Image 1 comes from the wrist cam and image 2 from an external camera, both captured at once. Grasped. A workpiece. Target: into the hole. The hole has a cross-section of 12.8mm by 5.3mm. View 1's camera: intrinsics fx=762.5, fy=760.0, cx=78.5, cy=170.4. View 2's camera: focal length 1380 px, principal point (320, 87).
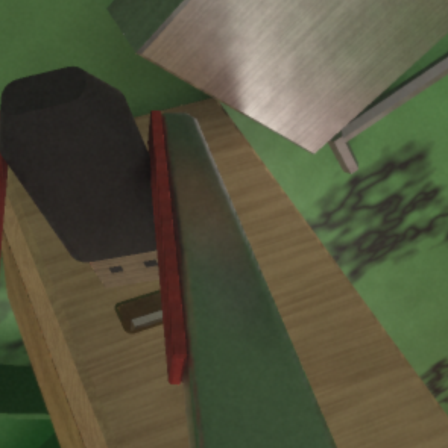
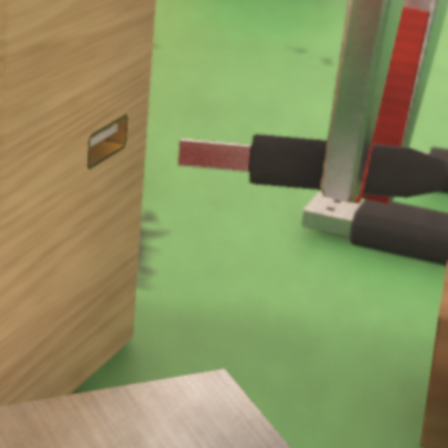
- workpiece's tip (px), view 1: (141, 270)
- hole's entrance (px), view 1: (157, 307)
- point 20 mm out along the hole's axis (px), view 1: (168, 234)
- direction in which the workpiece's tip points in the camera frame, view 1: [0.31, 0.55, 0.78]
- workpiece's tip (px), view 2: (181, 152)
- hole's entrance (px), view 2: (107, 141)
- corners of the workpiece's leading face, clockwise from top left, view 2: (179, 138), (185, 138), (182, 164), (176, 165)
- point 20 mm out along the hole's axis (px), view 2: (215, 166)
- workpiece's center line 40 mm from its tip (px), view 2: (415, 173)
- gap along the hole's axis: 12.1 mm
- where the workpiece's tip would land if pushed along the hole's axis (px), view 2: (117, 137)
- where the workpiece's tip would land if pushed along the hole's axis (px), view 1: (137, 312)
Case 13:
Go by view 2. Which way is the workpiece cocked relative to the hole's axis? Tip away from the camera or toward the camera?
toward
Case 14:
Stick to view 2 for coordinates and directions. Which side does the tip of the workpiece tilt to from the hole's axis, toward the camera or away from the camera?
toward
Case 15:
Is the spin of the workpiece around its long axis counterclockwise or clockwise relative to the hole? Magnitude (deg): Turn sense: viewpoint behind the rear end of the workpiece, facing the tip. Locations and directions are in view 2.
clockwise, 20°
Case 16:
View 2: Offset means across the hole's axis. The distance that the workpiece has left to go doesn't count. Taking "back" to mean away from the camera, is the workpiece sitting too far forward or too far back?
too far back
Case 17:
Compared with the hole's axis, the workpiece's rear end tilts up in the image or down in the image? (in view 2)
up
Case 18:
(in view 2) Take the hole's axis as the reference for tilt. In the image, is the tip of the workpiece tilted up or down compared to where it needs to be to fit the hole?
down
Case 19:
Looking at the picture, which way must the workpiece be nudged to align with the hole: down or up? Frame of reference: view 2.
Down
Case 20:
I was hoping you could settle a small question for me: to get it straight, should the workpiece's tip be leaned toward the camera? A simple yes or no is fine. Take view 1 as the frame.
Yes
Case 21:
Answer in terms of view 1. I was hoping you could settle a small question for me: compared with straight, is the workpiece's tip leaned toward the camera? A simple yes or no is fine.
No
